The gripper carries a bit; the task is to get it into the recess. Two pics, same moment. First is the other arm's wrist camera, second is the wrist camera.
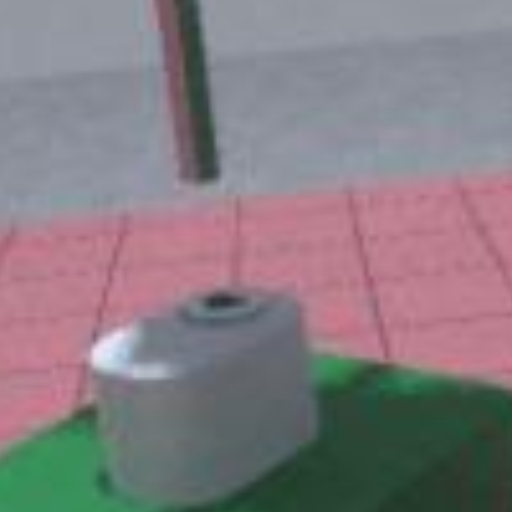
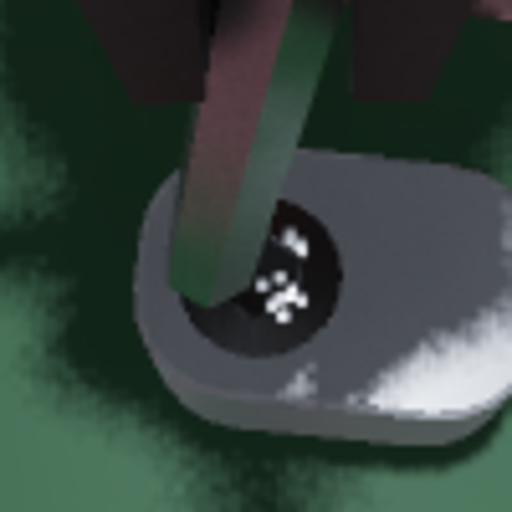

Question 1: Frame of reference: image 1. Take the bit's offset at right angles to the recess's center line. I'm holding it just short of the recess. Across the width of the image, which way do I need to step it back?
To the right.
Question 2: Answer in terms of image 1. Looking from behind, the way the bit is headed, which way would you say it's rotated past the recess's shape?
Counterclockwise.
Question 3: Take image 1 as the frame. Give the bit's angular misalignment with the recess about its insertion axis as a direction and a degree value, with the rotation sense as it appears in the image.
anticlockwise 6 deg
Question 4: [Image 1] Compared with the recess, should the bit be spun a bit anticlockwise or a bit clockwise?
clockwise
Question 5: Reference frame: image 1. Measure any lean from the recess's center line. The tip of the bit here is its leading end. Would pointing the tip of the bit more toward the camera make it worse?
No
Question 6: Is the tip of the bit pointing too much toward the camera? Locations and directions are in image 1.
No
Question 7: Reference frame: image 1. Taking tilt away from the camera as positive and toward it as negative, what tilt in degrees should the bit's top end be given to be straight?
+10°
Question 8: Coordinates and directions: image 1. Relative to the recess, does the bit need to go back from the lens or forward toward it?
Forward toward the lens, 6.4 mm.
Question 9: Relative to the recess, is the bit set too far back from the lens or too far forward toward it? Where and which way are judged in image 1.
Too far back from the lens, 6.4 mm.
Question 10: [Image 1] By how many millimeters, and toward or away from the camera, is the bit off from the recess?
6.4 mm away from the camera.
